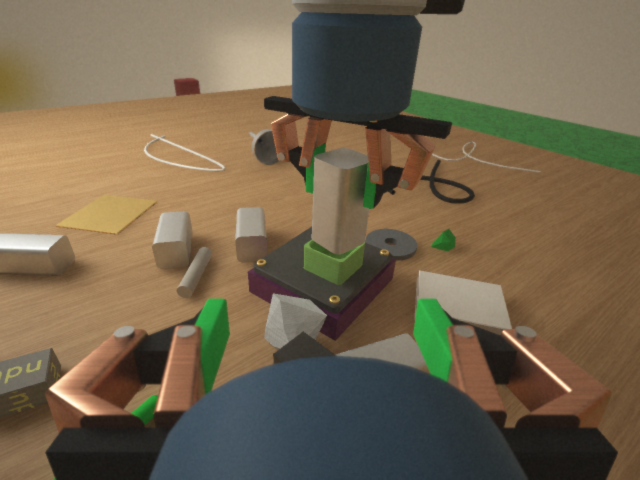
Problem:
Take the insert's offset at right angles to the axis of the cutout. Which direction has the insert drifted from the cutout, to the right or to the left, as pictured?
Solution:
It has drifted to the right.

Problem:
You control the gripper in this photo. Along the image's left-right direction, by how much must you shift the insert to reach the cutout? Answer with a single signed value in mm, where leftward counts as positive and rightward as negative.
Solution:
+2 mm

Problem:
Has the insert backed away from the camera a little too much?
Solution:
No

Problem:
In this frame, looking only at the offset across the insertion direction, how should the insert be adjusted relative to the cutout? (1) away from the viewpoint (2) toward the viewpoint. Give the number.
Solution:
1

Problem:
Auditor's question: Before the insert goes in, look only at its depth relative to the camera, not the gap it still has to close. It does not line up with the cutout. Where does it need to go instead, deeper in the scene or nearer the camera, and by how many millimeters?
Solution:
Deeper in the scene, 27 mm

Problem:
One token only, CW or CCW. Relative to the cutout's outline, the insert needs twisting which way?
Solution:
CCW

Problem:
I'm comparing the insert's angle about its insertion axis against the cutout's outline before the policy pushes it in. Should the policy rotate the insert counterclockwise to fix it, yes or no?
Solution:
Yes.

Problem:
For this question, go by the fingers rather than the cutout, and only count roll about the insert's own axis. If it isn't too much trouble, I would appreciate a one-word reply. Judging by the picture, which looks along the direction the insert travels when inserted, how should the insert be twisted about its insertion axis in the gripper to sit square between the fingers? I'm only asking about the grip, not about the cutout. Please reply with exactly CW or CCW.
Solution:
CCW
